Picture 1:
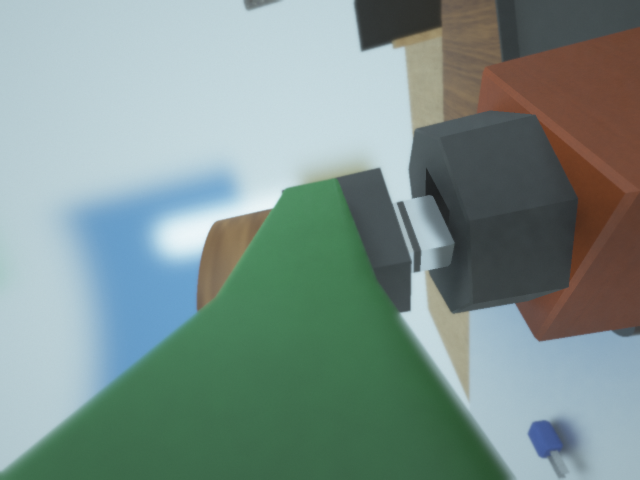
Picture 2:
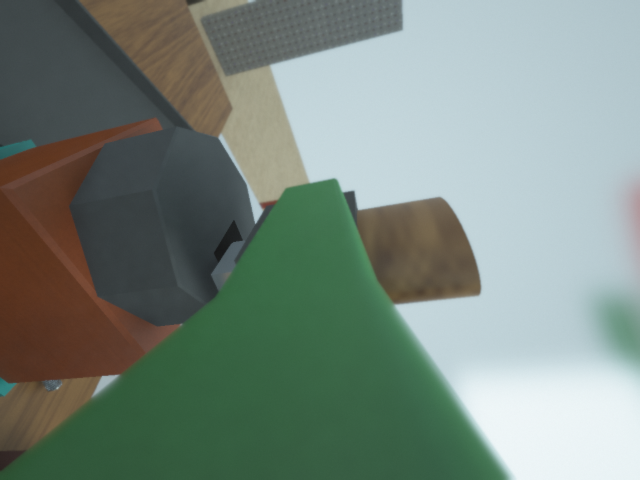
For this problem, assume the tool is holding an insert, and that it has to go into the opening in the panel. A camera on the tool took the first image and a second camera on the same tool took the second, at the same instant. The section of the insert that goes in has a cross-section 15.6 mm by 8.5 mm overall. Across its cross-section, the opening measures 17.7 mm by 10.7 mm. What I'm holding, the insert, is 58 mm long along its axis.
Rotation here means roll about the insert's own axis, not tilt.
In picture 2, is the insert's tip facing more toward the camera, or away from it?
away
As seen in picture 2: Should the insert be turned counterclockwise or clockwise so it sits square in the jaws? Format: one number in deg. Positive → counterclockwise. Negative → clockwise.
11
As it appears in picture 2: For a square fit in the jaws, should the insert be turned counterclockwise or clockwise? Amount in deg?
11° counterclockwise
